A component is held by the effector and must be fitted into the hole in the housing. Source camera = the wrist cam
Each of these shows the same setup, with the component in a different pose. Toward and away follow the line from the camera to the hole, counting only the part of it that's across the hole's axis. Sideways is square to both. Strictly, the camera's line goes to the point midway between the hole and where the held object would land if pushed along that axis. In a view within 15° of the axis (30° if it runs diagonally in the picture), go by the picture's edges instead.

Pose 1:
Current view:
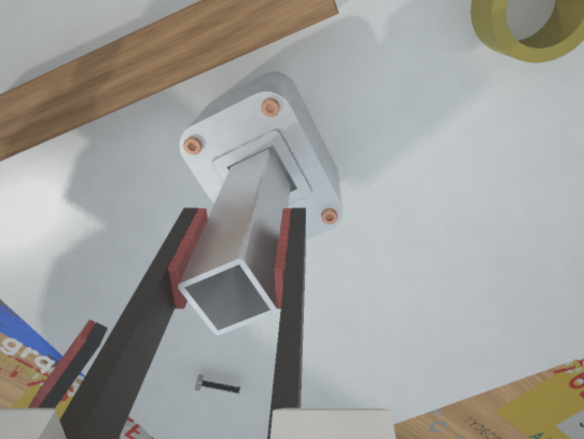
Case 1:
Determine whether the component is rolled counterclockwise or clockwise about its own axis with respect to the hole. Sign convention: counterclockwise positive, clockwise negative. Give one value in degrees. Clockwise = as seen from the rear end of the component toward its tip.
0
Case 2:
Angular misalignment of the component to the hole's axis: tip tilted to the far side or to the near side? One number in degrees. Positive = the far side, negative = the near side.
0
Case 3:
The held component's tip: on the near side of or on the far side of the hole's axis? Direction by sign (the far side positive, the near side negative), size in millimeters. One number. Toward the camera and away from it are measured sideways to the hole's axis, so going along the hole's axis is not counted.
-0.3
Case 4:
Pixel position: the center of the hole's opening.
(262, 178)
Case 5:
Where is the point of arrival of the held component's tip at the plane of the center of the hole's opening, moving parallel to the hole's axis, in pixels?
(260, 176)
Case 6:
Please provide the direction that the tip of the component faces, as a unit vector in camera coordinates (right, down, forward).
[0.00, -0.44, 0.90]

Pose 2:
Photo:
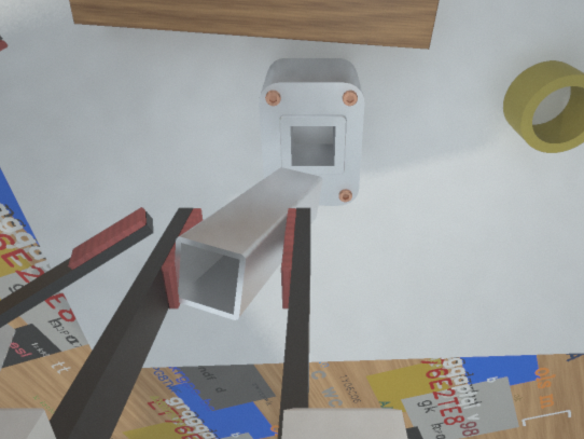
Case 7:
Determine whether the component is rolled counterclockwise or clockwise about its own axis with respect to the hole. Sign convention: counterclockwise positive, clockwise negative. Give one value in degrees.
-7
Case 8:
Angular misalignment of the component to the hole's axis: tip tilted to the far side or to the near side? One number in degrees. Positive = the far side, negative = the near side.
14
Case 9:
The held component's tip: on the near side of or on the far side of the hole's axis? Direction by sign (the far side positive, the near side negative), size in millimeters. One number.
1.7
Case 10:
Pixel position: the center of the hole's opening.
(313, 146)
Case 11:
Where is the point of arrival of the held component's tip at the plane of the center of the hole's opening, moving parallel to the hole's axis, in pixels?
(300, 150)
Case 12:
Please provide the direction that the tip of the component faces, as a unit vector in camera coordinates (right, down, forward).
[0.27, -0.28, 0.92]

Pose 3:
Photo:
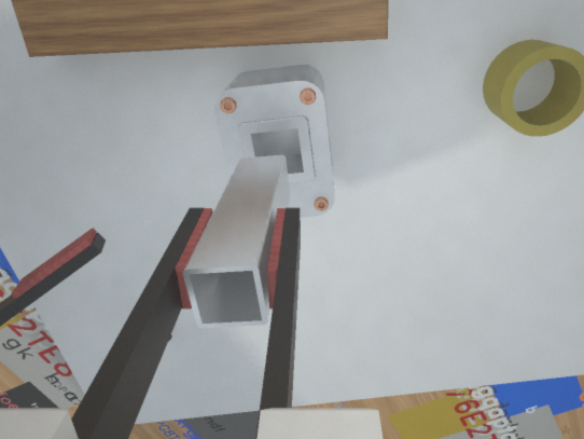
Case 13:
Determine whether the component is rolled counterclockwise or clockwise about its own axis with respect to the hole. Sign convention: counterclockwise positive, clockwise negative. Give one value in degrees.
-1
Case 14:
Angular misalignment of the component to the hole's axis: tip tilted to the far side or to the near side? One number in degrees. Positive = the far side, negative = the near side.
0
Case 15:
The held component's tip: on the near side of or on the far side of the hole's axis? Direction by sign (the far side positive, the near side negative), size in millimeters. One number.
1.8
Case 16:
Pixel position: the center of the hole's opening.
(277, 153)
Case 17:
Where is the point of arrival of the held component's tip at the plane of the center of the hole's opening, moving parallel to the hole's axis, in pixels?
(271, 156)
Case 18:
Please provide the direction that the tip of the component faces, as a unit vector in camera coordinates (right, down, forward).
[0.03, -0.43, 0.90]

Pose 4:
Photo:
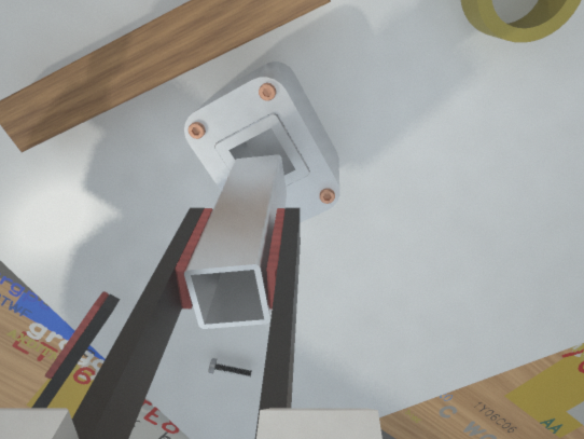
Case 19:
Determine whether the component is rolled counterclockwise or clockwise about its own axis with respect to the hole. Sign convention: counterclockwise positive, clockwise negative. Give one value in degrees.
-22
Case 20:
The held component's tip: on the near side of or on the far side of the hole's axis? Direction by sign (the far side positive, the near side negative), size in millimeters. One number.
1.6
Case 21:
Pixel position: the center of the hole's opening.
(262, 160)
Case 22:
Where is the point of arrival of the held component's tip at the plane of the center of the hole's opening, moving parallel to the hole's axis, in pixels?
(265, 165)
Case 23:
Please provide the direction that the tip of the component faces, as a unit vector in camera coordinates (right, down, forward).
[0.00, -0.43, 0.90]

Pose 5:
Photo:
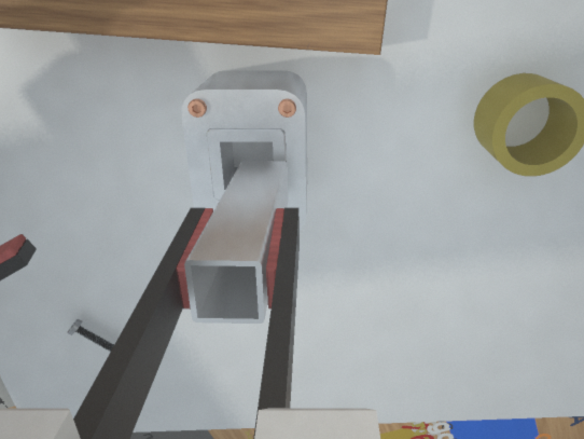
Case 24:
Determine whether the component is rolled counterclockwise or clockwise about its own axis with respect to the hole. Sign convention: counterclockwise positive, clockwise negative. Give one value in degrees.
0
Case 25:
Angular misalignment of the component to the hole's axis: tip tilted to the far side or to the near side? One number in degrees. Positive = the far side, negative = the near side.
2
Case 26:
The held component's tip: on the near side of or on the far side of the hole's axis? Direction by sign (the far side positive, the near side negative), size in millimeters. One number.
2.3
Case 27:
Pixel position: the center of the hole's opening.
(247, 166)
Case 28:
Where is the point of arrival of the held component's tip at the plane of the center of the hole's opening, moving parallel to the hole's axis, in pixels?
(265, 178)
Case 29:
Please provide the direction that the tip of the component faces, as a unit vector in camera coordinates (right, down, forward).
[0.03, -0.39, 0.92]

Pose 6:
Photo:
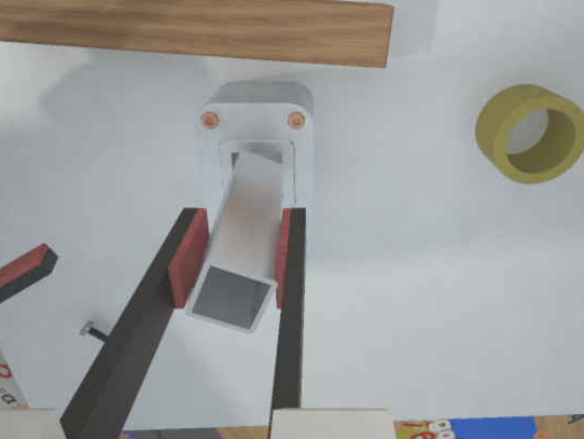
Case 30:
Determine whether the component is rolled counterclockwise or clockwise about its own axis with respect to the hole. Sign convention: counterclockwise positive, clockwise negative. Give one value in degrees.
-24
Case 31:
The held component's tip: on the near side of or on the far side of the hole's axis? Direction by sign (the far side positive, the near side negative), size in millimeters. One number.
-2.5
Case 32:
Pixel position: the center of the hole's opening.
(257, 175)
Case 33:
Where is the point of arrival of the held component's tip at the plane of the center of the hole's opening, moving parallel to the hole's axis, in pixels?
(257, 168)
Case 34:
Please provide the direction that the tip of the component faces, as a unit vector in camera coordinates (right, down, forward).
[-0.04, -0.44, 0.90]

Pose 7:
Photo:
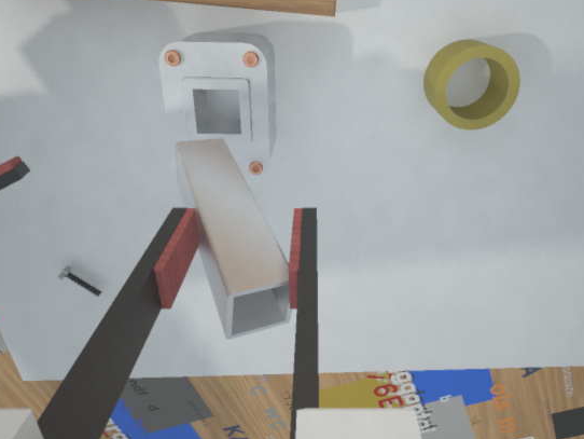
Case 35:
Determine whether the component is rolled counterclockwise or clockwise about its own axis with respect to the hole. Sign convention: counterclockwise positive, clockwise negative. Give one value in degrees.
-5
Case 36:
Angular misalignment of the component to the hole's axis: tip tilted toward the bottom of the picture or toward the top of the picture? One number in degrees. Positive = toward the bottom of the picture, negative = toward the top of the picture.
-13
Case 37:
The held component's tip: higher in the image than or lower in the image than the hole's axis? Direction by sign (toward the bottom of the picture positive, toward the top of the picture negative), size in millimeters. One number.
6.1
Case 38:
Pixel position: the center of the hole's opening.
(217, 112)
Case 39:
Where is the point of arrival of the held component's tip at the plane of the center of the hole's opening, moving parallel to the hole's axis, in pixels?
(222, 127)
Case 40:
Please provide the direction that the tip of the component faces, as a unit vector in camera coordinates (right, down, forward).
[-0.40, -0.59, 0.70]

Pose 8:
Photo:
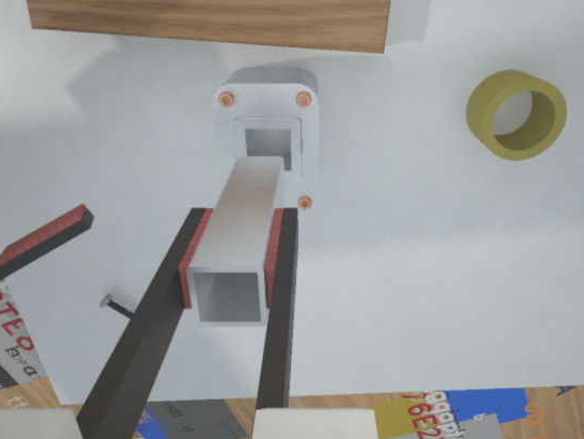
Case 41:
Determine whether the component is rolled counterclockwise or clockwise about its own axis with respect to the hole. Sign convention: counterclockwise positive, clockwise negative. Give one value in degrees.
0
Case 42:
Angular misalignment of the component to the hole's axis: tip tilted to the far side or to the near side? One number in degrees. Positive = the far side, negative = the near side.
0
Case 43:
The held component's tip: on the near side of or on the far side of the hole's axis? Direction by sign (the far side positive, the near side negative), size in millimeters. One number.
0.0
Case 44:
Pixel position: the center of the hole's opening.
(268, 150)
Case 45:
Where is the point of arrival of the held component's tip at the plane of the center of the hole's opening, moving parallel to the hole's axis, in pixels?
(268, 150)
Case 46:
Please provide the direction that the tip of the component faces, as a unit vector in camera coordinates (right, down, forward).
[0.00, -0.43, 0.90]
